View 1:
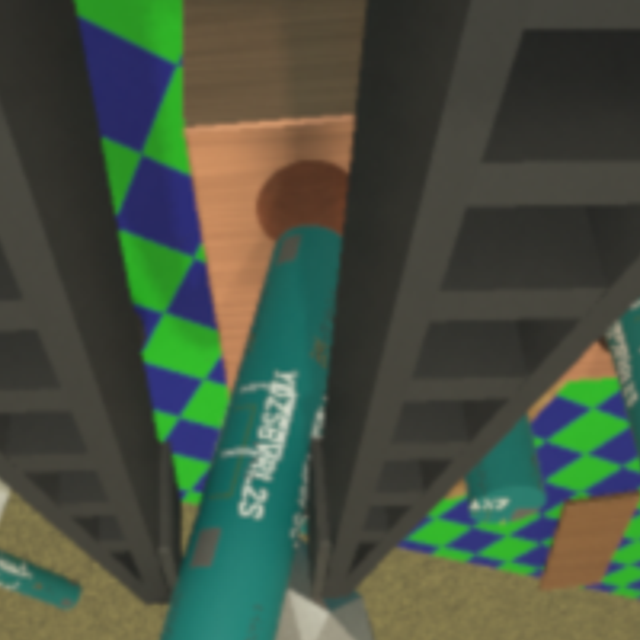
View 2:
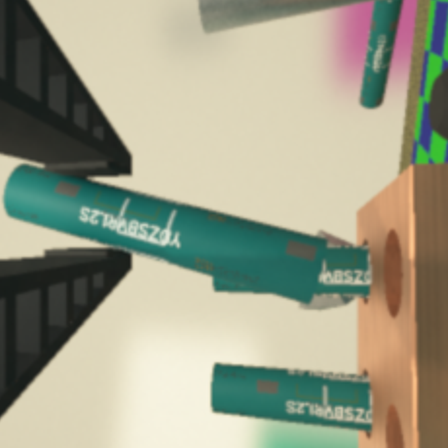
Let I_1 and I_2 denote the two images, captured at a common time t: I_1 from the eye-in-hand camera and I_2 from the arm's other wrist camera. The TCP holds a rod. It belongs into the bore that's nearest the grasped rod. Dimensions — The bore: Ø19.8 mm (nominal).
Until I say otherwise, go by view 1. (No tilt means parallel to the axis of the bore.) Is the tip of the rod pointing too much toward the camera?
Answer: No

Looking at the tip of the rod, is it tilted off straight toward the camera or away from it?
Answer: Away

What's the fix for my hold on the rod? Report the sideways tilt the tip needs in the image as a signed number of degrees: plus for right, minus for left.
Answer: -15°

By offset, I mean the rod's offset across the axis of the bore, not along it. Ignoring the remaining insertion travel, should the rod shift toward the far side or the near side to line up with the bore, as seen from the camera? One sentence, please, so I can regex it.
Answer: It should shift toward the far side.

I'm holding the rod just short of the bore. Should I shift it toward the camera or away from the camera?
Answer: I should shift it away from the camera.
